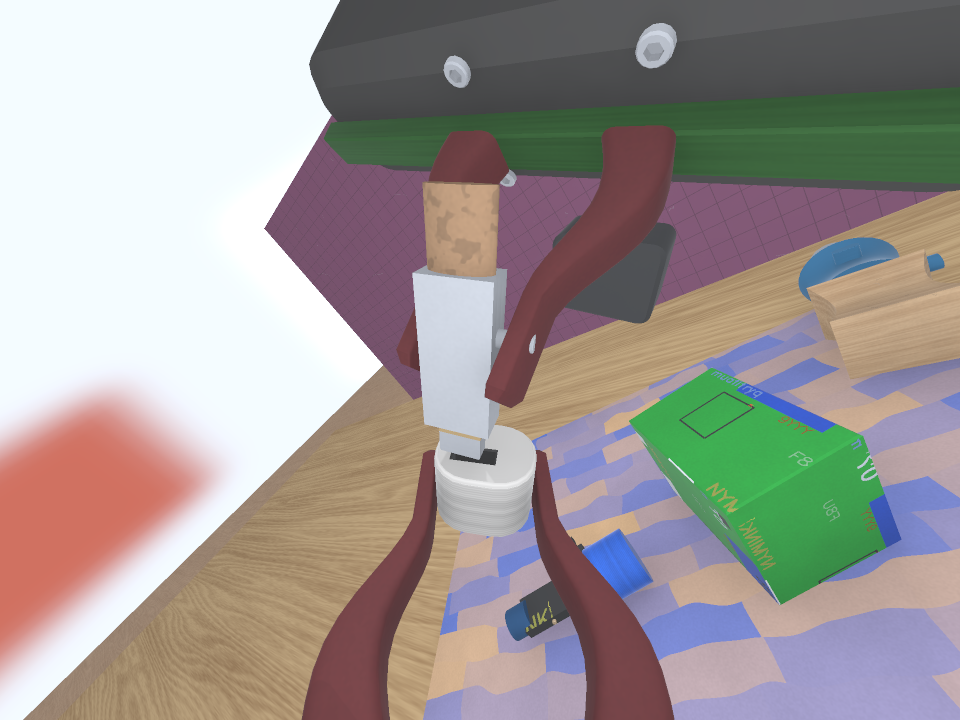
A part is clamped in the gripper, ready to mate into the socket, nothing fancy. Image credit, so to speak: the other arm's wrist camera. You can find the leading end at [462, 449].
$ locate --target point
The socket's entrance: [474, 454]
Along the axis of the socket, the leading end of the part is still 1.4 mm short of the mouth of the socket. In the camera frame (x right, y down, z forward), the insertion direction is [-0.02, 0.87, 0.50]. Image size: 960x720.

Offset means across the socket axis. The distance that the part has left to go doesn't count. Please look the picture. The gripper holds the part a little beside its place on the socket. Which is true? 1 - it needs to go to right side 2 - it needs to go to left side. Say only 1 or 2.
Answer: 1
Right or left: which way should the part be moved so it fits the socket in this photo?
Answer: right
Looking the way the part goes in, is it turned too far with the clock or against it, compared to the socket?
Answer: With it
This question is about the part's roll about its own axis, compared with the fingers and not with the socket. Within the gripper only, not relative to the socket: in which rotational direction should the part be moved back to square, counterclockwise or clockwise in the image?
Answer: Clockwise
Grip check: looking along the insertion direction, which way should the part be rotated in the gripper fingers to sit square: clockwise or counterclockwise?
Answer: Clockwise
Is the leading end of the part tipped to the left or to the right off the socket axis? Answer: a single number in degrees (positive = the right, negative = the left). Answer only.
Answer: 0.0
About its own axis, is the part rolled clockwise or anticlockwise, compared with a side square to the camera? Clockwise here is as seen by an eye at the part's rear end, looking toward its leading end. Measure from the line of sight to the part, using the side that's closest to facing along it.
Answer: Clockwise
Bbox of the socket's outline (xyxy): [451, 445, 496, 463]
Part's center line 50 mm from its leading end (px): [460, 189]
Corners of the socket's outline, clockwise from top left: [455, 445], [496, 451], [493, 463], [451, 458]
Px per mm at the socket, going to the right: 4.6
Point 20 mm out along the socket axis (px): [475, 376]
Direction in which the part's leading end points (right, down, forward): [-0.02, 0.87, 0.50]
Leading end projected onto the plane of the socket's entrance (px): [462, 454]
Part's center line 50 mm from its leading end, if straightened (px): [460, 189]
